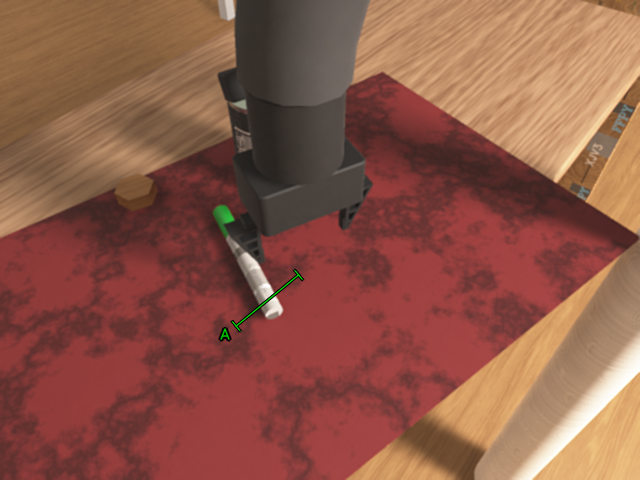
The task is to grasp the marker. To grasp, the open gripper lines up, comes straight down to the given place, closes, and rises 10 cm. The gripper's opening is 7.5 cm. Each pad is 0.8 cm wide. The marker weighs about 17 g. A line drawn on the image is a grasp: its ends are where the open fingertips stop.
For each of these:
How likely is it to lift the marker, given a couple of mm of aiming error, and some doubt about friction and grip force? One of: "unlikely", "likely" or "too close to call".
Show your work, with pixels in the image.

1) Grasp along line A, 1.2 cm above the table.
Open fingertips: (236, 326) and (298, 274)
Way in: clear.
The fingers overlap it by 0.4 cm from their tips.
They meet a corner or a slope.
That's too steep for friction to hold.
Answer: unlikely
